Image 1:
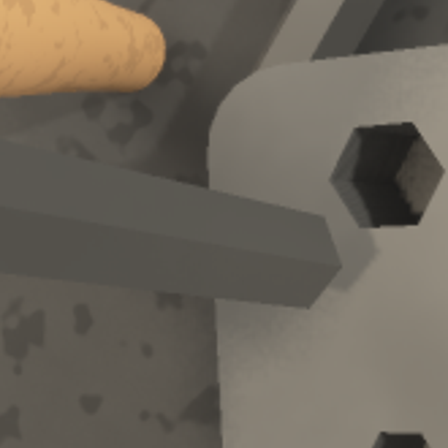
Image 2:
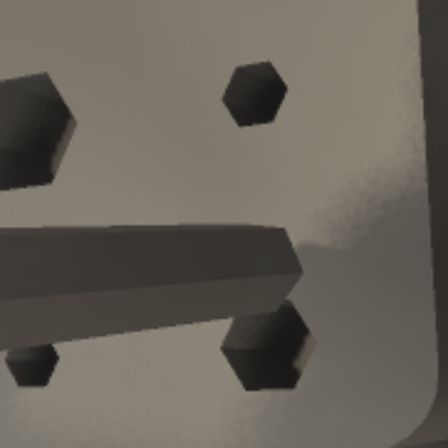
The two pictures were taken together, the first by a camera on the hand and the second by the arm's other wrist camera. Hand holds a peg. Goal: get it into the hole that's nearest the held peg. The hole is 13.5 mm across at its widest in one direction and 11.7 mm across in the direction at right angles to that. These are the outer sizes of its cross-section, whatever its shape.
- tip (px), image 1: (291, 258)
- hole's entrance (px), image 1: (385, 175)
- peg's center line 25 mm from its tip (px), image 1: (187, 240)
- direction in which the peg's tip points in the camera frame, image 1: [0.60, 0.10, 0.80]
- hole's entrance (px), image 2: (267, 345)
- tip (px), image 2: (257, 267)
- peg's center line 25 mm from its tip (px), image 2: (164, 274)
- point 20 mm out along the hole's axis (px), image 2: (201, 344)
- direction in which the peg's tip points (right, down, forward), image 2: [0.58, -0.06, 0.81]
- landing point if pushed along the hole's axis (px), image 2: (304, 272)
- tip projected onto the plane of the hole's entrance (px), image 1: (342, 257)
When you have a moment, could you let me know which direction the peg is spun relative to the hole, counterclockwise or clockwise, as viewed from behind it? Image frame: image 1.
Clockwise
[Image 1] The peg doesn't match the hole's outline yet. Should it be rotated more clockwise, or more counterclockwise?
It should be rotated more counterclockwise.
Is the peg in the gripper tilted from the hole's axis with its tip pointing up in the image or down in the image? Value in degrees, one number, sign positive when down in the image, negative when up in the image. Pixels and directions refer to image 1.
4.6
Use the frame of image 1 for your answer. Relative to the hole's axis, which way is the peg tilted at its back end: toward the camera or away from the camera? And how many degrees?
away, 0.3 degrees
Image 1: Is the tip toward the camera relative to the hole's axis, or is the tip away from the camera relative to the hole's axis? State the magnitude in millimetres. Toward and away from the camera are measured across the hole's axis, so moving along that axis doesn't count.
away, 4.8 mm
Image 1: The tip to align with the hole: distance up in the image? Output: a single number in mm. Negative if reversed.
9.5
